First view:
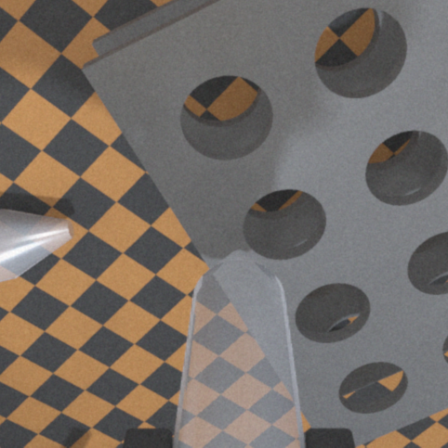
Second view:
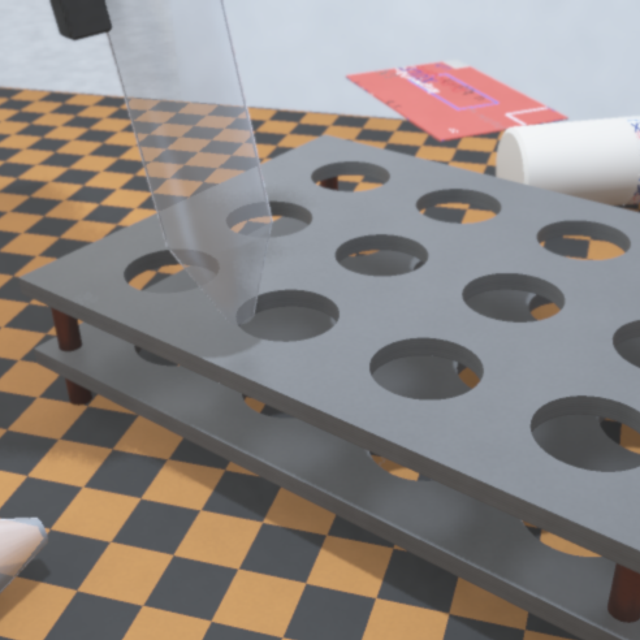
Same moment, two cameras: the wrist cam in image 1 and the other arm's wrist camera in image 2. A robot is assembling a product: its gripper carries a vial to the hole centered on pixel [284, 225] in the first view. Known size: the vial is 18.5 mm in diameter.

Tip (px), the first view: (239, 259)
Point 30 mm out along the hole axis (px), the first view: (314, 318)
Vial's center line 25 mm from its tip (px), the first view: (239, 327)
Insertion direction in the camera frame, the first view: [-0.11, -0.40, 0.91]
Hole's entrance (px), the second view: (287, 314)
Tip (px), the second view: (241, 318)
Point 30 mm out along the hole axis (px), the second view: (280, 162)
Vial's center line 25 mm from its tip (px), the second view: (207, 184)
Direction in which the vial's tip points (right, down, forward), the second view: [0.18, 0.86, 0.48]
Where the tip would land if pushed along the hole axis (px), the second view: (242, 341)
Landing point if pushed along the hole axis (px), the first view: (236, 246)
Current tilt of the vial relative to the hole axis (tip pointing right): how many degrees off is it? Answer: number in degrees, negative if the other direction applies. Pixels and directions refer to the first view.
+4
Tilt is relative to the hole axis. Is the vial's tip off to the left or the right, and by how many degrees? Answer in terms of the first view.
The right, 4°
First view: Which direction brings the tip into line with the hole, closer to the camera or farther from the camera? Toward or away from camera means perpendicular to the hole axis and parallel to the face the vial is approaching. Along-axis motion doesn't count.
Closer
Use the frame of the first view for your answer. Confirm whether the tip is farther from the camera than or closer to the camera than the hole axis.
Farther
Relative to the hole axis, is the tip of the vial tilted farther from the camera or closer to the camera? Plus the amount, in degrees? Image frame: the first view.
10 deg farther
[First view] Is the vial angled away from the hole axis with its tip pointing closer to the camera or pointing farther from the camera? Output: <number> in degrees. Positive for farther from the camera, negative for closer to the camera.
+10
